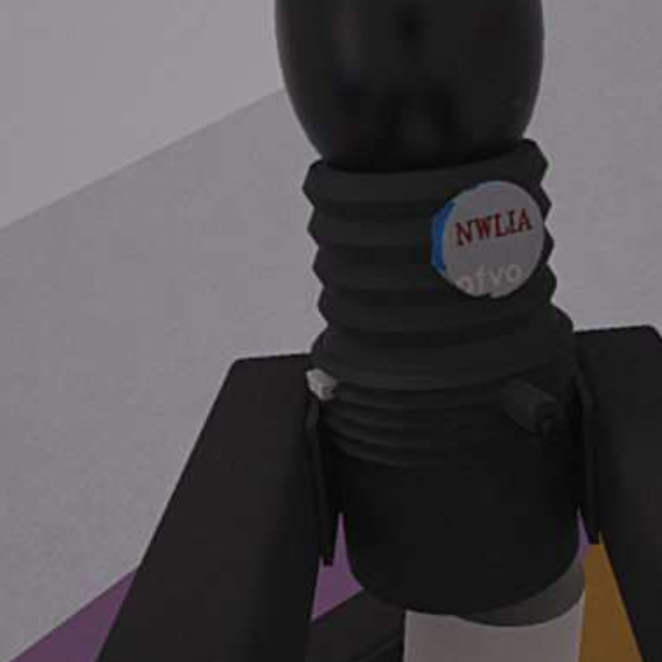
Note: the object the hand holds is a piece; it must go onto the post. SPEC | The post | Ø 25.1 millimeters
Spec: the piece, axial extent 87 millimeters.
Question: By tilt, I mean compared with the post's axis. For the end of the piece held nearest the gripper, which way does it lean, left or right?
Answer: left
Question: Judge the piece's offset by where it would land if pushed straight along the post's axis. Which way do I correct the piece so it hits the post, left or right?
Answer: right
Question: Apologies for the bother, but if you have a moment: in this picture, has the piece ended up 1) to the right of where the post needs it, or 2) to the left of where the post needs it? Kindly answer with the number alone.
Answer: 2
